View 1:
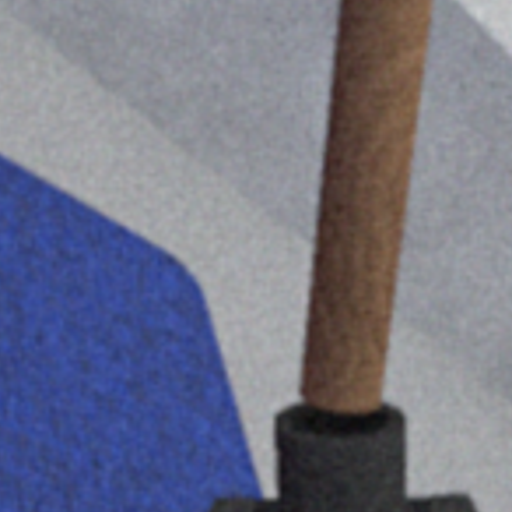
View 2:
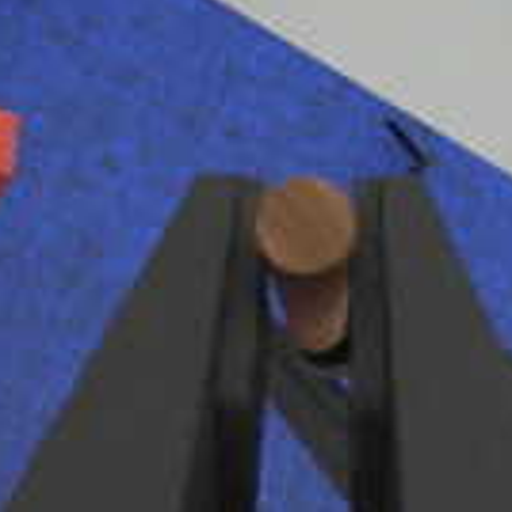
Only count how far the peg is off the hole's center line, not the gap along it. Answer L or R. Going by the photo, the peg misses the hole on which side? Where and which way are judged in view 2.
L
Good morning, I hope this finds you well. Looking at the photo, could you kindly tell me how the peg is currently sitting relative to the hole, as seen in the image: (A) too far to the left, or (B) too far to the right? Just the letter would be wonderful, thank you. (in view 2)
A
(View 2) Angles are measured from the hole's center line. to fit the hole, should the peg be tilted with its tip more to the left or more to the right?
right
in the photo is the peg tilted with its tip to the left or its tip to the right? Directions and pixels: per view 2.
left
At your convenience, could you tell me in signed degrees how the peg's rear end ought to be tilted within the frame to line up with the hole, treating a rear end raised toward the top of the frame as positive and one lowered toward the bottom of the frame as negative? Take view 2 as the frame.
-6°
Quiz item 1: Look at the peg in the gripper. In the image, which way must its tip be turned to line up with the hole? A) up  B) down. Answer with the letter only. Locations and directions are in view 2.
A
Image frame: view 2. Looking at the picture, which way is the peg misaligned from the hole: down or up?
Up
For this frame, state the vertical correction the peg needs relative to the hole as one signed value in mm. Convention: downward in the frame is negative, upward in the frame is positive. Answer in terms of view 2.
-1.5 mm
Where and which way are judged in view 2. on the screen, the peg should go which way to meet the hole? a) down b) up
a
